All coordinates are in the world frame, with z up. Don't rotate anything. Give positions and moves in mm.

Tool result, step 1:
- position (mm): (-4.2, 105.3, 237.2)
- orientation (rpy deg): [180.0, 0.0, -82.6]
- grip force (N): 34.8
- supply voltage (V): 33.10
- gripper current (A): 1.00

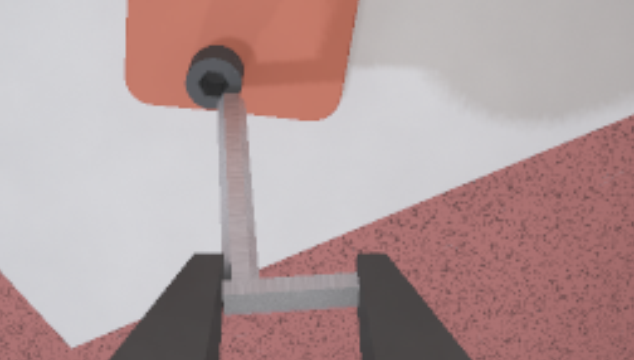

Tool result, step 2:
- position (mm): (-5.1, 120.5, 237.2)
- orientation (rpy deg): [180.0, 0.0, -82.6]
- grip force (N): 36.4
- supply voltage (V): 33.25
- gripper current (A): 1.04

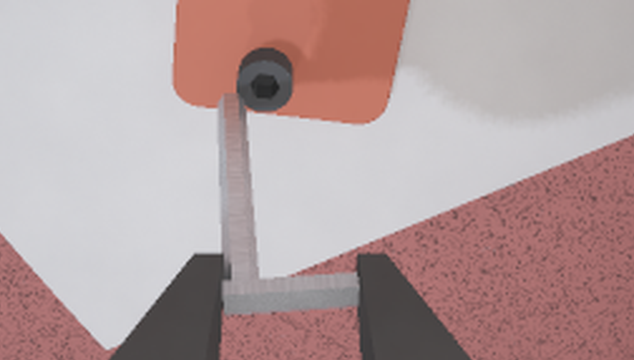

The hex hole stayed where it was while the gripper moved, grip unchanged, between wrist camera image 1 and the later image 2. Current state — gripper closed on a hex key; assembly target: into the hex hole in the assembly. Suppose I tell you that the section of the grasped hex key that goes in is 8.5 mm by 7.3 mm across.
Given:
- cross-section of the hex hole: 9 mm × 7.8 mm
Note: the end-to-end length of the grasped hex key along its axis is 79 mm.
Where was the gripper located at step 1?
(-4.2, 105.3, 237.2)
